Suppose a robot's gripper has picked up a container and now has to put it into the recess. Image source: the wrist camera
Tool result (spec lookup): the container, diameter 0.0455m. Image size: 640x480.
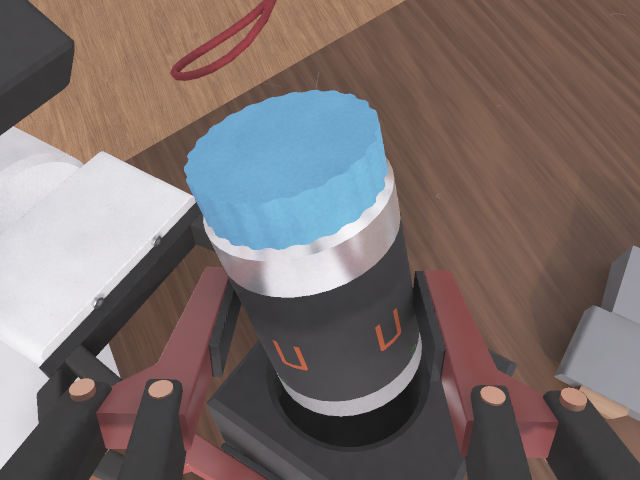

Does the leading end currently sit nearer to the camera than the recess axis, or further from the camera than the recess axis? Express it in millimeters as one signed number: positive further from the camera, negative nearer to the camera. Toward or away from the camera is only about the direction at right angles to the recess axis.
3

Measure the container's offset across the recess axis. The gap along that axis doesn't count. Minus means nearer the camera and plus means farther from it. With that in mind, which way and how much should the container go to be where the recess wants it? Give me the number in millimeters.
-3 mm

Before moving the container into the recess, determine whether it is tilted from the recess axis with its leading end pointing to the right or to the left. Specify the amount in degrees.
Right, 13°

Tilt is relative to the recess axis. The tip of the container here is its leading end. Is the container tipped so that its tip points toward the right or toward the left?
Its tip points toward the right.

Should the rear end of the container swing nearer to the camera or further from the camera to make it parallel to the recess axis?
Nearer

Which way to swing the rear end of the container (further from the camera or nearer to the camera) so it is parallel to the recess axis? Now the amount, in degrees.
Nearer, 8°
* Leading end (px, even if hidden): (348, 352)
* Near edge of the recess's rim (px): (343, 444)
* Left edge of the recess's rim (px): (273, 362)
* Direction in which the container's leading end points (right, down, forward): [0.23, 0.72, 0.65]
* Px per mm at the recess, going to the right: 3.2
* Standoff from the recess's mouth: 6 mm
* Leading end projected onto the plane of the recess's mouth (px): (348, 360)
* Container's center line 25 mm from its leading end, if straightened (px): (351, 310)
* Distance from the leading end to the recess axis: 3 mm
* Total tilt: 15°
